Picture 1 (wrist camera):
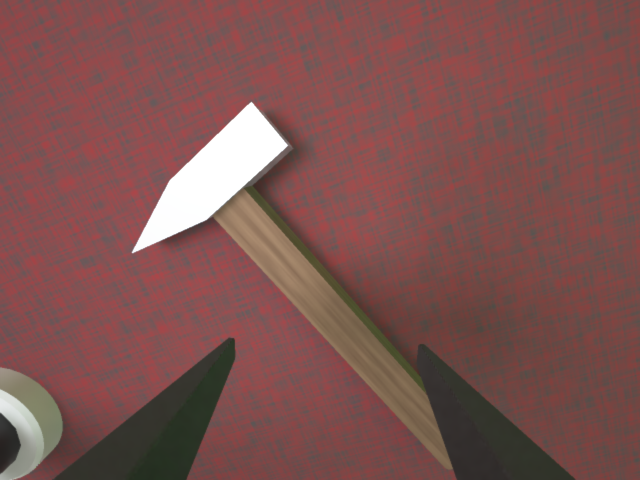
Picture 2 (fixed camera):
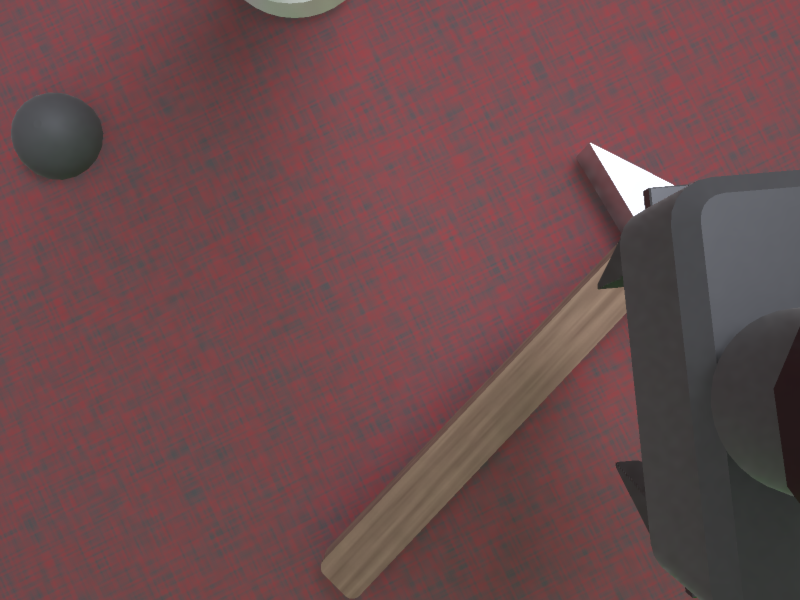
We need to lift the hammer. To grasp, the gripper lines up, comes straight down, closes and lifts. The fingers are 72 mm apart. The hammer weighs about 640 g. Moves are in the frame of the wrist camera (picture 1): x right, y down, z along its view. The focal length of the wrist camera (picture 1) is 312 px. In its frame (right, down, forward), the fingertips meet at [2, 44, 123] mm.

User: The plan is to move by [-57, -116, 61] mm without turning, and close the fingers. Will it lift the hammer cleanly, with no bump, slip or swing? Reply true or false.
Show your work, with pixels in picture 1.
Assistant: Open fingertips: [166, 117] and [287, 118]
Their height above the table: 9 mm
Way in: clear.
The fingers overlap it by 19 mm from their tips.
They meet a corner or a slope.
That's too steep for friction to hold.
Answer: false
